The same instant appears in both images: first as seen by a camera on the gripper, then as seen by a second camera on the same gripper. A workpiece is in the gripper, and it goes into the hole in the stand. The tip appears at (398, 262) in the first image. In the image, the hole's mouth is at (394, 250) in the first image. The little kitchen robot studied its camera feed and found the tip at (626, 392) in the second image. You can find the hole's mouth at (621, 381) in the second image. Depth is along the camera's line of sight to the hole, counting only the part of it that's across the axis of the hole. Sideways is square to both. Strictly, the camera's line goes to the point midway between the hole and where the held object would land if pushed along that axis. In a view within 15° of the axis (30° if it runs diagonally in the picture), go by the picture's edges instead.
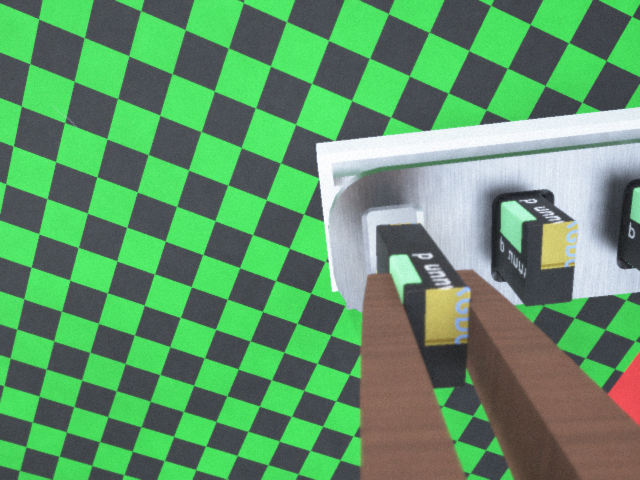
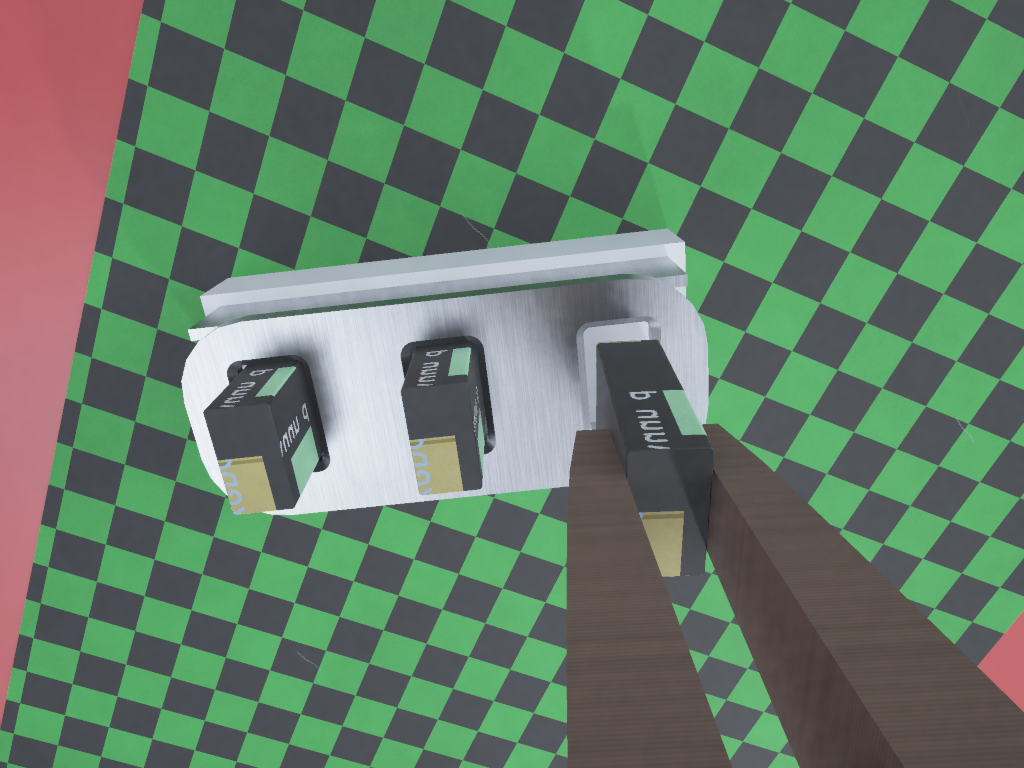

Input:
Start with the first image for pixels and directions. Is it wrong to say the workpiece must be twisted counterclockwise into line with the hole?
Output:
No
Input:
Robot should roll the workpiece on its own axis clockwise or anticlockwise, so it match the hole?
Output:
anticlockwise
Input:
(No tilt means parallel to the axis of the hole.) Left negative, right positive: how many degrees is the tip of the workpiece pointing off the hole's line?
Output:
-2°
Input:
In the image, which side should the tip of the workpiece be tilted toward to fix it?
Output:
Right
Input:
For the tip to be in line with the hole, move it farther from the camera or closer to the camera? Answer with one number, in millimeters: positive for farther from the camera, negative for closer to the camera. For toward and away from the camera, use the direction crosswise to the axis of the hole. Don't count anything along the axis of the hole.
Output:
-0.5
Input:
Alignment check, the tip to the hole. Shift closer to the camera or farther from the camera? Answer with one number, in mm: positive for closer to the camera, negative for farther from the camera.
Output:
0.5
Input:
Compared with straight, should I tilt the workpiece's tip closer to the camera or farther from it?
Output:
Closer to the camera.
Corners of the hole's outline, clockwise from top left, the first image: (367, 213), (417, 208), (420, 285), (373, 290)
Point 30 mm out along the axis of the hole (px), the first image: (409, 290)
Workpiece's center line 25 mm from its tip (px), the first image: (414, 294)
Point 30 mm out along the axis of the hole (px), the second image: (643, 432)
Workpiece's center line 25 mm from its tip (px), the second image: (643, 442)
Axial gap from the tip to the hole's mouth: 8.7 mm
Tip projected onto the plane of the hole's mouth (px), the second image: (621, 379)
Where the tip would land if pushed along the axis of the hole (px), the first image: (394, 252)
